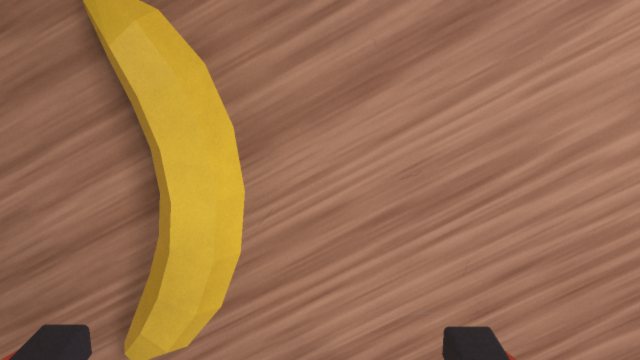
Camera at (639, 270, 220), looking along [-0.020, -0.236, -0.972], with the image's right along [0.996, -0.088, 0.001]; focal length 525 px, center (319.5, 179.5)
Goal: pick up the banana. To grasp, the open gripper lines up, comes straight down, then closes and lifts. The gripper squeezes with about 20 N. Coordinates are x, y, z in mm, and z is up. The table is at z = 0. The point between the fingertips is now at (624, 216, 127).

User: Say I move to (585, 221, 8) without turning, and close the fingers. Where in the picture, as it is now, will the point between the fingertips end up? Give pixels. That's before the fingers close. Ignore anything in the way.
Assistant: (201, 185)

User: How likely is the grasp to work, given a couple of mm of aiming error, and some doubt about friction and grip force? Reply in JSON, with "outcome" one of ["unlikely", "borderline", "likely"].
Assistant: {"outcome": "likely"}

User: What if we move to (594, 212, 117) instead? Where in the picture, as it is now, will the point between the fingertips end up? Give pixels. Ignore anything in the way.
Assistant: (136, 346)

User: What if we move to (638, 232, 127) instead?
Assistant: (334, 259)

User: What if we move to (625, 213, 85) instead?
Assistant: (286, 269)
